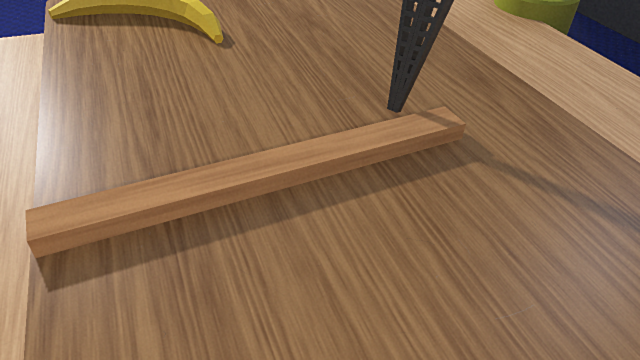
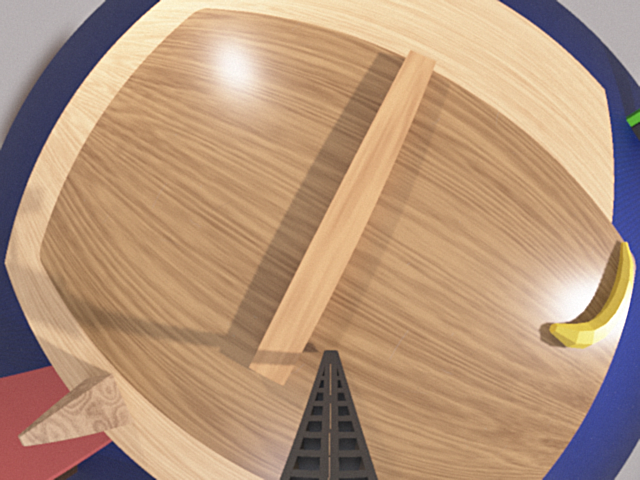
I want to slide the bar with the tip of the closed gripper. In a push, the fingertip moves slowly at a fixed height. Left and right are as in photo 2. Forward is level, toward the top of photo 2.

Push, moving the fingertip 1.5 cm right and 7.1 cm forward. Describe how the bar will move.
It slides along with almost no turn.
